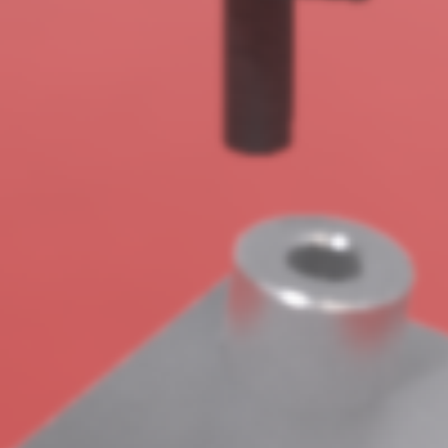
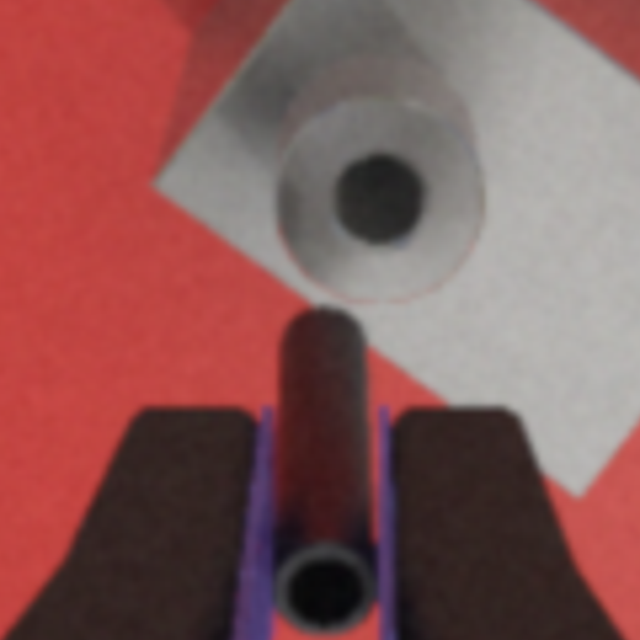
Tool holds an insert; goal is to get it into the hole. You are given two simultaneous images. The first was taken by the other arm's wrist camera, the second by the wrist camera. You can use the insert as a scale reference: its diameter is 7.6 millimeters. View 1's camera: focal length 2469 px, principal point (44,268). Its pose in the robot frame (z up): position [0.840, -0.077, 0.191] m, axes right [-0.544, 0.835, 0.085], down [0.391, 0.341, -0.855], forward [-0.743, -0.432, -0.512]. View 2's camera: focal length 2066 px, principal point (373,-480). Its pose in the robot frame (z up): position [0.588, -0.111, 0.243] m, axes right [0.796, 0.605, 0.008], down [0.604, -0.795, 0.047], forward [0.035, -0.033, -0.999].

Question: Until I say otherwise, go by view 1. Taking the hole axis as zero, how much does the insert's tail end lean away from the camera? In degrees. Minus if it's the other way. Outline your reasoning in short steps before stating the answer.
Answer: Tip at (257,138)
10 mm back along its center line: (258,53)
If it were straight, that would be at (270,52)
The difference has a component of 2.1 px towards the camera
At about 4.21 px/mm, that's 2.1 / 4.21 = 0.5 mm
Its tail end leans asin(0.5 / 10) = 3° that way, so its tip points away from the camera
Answer: -3
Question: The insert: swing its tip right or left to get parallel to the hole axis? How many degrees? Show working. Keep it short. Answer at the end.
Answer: Tip at (257,138)
10 mm back along its center line: (258,53)
If it were straight, that would be at (270,52)
The difference has a component of 11.6 px left
At about 9.84 px/mm, that's 11.6 / 9.84 = 1.2 mm
Its tail end leans asin(1.2 / 10) = 7° that way, so its tip points right
Answer: 7° left
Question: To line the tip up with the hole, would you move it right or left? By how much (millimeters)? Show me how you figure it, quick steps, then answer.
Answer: Tip at (257,138), hole at (325,258)
Gap along the axis ≈ 11.3 mm
Pushed straight in, it lands at (244,232)
Its miss has a component of 84.3 px left
Scale that way ≈ 9.51 px/mm
Offset = 84.3 / 9.51 = 8.9 mm
Answer: 8.9 mm right
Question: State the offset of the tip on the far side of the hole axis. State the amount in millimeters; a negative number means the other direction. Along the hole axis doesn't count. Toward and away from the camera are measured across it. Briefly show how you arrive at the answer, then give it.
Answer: View 1: tip at (257,138), hole at (325,258)
View 2: tip at (323,346), hole at (378,202)
Let g be the gap along the axis, d the offset away from view 1's camera, and s the offset to the right in view 1
s ≈ -8.9 mm
In view 1 it looks 11.1 mm out along the axis: 0.87 g + 0.5 d + 0.01 s = 11.1
In view 2 it looks -5.0 mm across the axis (right is positive): -0.97 d + 0.26 s = -5.0
Solving: g = 11.3 mm, d = 2.8 mm
Answer: 2.8
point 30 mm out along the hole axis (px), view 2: (383,353)
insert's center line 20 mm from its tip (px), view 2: (324,498)
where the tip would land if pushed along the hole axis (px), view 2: (325,290)
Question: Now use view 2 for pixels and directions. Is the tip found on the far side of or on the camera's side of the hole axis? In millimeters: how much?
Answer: 8.0 mm to the far side
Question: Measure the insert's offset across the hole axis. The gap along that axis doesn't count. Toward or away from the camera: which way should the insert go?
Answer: Toward the camera
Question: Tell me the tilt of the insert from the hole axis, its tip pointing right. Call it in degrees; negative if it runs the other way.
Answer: -1
